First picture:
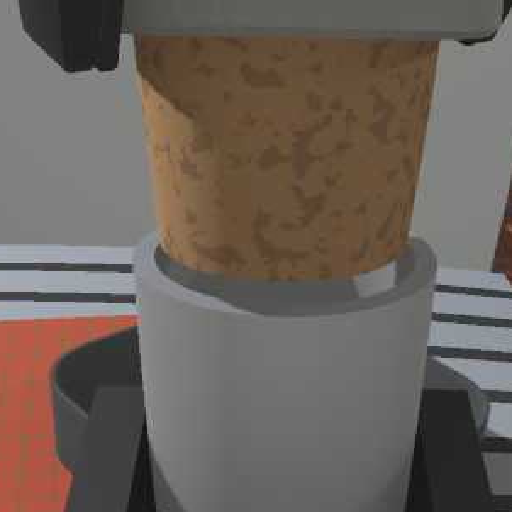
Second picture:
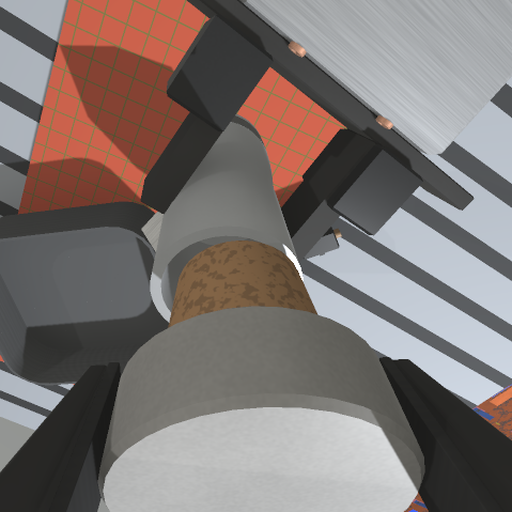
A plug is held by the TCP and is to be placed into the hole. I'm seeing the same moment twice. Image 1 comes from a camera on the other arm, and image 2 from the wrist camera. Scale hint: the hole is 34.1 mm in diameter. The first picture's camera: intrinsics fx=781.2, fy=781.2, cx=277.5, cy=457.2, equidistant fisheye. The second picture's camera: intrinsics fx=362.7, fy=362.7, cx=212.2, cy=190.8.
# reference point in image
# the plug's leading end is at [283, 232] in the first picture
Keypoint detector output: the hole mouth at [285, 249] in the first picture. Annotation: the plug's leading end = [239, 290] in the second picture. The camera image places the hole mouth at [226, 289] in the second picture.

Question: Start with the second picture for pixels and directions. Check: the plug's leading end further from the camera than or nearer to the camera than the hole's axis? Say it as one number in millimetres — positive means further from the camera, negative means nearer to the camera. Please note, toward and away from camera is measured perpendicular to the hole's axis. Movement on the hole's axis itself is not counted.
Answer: -3.2
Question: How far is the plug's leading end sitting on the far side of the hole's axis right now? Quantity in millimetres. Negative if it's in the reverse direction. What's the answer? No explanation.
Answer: -3.2
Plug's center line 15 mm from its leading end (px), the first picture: [285, 114]
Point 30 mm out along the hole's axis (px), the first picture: [289, 19]
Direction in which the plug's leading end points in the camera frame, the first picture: [-0.01, 0.80, 0.60]
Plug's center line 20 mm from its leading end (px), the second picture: [246, 363]
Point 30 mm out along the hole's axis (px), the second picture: [233, 403]
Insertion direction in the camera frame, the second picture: [-0.01, -0.48, 0.88]
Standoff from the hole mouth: 4.0 mm
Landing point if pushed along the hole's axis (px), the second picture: [237, 279]
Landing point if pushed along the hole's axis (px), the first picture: [282, 262]
